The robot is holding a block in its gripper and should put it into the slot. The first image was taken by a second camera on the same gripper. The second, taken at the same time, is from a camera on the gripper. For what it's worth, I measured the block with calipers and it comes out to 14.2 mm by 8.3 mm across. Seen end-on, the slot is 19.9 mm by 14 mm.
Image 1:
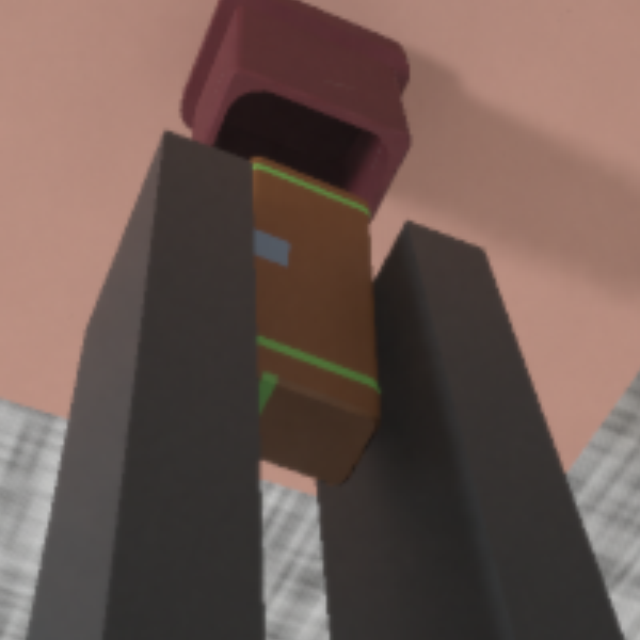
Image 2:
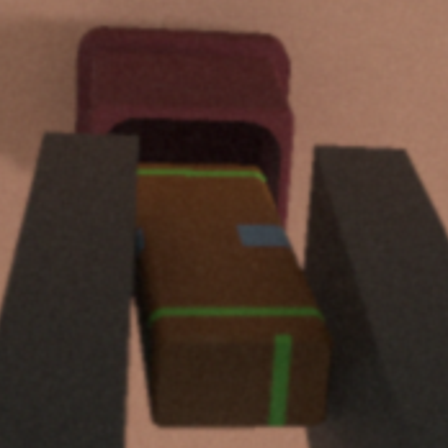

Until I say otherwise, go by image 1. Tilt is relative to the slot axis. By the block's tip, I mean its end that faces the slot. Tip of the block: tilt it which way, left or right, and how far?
3° to the left

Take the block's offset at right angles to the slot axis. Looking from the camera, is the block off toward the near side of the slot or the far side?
Far side

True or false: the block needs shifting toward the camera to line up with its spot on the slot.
True

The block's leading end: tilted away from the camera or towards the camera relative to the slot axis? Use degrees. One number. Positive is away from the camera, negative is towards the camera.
1
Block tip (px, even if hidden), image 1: x=298, y=208
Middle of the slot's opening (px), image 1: x=297, y=164
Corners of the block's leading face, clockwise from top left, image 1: x=254, y=156, x=367, y=202, x=339, y=257, x=229, y=213
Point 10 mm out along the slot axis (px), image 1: x=299, y=203
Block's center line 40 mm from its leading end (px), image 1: x=284, y=426
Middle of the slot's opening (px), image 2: x=190, y=179
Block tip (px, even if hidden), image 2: x=192, y=200
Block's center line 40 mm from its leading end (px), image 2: x=242, y=383
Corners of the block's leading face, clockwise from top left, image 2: x=129, y=166, x=257, y=168, x=252, y=233, x=126, y=232
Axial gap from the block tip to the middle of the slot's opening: 9.1 mm
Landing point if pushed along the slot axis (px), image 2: x=188, y=171
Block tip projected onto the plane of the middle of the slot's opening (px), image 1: x=296, y=172

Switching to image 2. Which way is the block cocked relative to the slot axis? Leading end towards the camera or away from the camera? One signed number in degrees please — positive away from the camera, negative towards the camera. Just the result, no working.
0

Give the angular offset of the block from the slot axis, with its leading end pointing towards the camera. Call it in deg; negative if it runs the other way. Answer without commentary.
0
